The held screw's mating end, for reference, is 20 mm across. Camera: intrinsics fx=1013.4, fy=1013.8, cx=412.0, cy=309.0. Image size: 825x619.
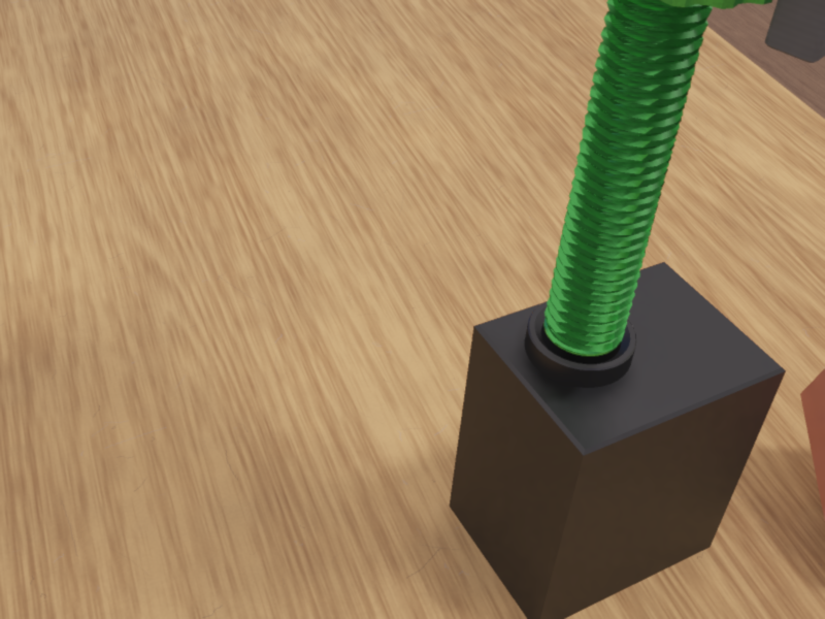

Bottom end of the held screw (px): x=582, y=330
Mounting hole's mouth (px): x=582, y=330
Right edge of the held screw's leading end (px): x=618, y=338
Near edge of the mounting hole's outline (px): x=576, y=357
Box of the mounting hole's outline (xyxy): [542, 304, 622, 359]
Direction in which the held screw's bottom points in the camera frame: [-0.06, 0.75, 0.66]
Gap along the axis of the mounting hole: 10.6 mm
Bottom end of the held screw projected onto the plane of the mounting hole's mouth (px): x=575, y=360
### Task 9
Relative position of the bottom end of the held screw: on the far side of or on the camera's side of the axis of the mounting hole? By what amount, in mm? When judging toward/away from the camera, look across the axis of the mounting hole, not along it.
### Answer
Camera's side, 11.9 mm
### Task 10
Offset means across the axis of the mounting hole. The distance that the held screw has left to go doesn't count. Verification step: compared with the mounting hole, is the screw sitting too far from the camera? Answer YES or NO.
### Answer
NO
